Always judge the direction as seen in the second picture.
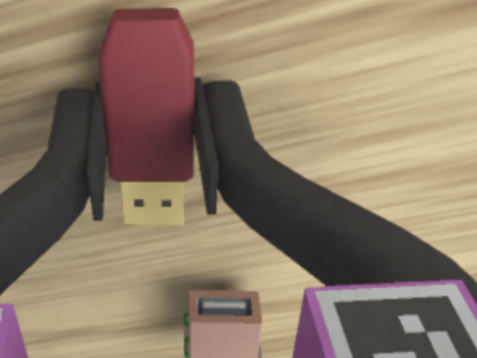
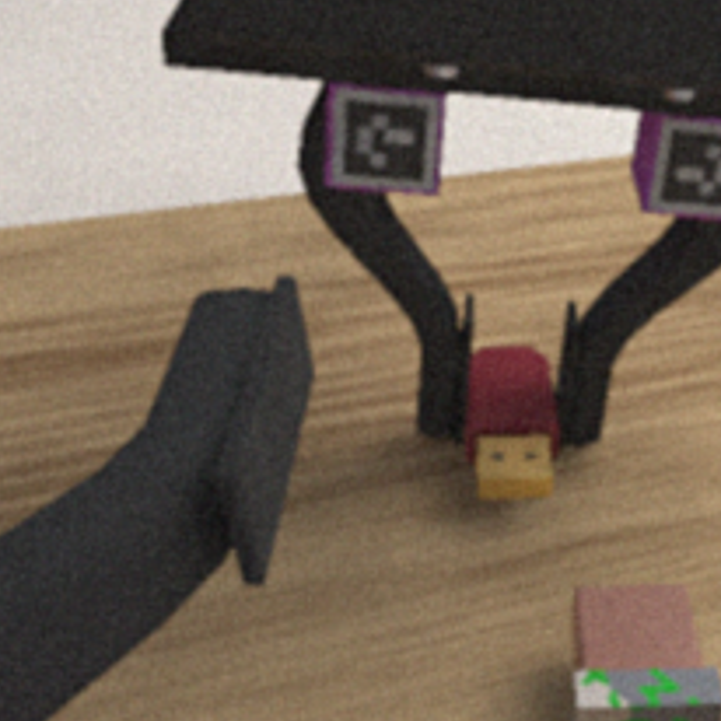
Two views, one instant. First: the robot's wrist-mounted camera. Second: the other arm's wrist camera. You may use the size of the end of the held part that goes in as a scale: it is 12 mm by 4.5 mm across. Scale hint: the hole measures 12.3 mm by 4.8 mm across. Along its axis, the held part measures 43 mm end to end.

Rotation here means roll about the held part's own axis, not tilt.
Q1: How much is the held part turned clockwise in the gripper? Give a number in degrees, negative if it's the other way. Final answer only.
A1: -5
